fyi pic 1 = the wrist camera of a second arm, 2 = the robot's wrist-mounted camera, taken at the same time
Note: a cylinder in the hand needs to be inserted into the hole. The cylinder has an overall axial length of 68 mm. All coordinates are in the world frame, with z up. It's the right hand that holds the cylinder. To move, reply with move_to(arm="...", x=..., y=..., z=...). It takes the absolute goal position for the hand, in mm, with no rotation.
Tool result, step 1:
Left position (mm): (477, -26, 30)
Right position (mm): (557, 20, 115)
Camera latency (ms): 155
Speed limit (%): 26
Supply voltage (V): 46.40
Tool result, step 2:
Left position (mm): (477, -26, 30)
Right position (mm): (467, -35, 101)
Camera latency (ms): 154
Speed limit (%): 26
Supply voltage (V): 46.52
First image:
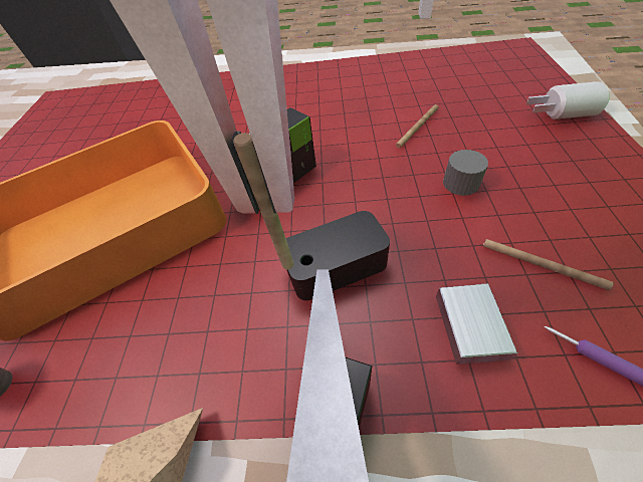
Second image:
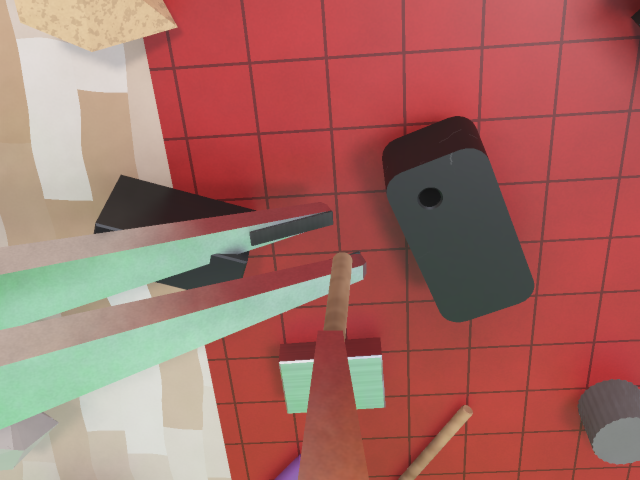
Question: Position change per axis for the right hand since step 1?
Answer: (-90, -55, -14)
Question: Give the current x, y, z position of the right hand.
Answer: (467, -35, 101)
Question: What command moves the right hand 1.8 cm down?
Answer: move_to(arm="right", x=467, y=-35, z=83)
